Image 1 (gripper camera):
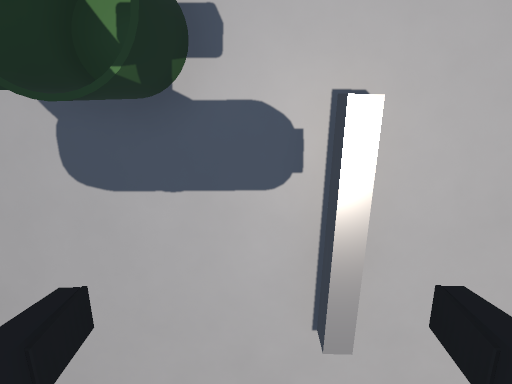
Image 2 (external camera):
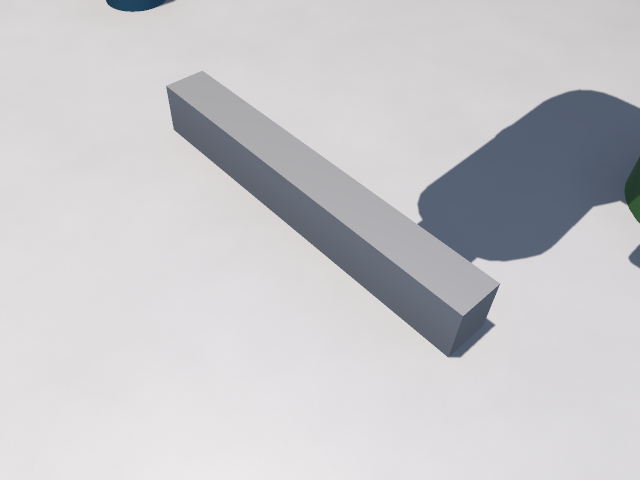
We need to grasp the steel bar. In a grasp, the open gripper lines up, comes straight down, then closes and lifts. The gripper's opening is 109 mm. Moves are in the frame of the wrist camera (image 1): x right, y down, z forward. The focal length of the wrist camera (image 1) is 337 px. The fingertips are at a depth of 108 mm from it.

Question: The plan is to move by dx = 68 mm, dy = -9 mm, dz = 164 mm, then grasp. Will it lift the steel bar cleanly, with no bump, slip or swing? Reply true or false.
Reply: true

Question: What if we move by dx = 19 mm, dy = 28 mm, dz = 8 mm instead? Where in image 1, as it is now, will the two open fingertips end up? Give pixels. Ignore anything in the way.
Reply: (156, 379) and (474, 379)

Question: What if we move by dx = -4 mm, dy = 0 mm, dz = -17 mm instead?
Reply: (45, 328) and (449, 327)

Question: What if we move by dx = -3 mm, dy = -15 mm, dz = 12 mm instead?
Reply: (99, 253) and (404, 252)
